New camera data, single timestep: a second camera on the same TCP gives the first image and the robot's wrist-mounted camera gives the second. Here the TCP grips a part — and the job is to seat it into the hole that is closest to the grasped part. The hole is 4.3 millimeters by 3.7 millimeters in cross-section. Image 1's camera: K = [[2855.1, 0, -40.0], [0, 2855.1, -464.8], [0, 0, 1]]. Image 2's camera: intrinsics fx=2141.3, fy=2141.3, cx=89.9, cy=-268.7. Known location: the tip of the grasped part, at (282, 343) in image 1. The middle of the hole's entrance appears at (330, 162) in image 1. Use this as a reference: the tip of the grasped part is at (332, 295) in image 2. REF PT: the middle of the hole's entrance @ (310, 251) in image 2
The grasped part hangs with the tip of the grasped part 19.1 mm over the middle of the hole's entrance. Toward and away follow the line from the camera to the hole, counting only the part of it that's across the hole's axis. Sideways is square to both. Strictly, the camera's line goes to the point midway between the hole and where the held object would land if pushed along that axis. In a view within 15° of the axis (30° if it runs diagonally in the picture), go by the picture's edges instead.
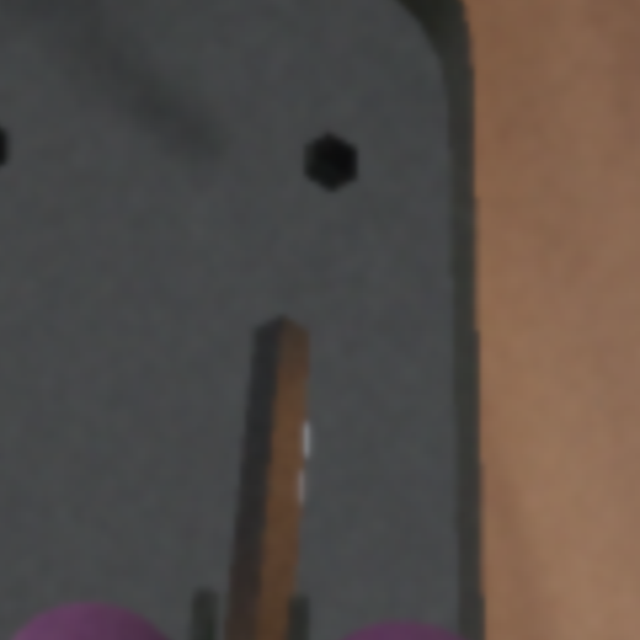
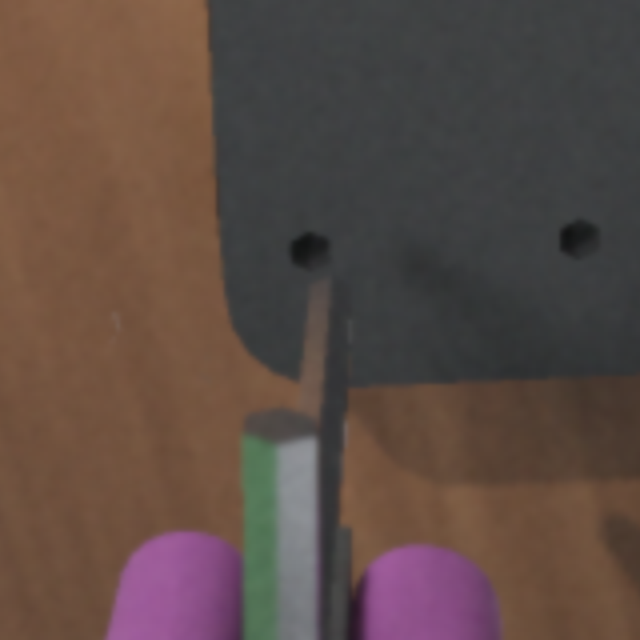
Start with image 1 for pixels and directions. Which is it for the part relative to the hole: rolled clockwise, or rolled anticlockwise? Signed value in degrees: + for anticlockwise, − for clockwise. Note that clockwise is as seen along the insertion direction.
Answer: -2
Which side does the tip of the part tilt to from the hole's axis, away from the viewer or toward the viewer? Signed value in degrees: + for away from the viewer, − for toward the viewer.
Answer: -1
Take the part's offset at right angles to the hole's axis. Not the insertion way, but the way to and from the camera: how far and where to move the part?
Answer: 5.5 mm closer to the camera
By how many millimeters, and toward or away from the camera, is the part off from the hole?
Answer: 5.5 mm away from the camera.
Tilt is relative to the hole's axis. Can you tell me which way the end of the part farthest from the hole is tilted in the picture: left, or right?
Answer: Right
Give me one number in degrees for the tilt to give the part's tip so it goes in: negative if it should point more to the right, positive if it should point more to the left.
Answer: -9°
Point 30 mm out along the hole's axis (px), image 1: (254, 307)
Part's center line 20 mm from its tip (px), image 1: (270, 500)
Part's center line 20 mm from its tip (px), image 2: (322, 409)
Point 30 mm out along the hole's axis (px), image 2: (344, 434)
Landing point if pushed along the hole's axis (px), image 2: (311, 192)
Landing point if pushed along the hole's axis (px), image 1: (328, 247)
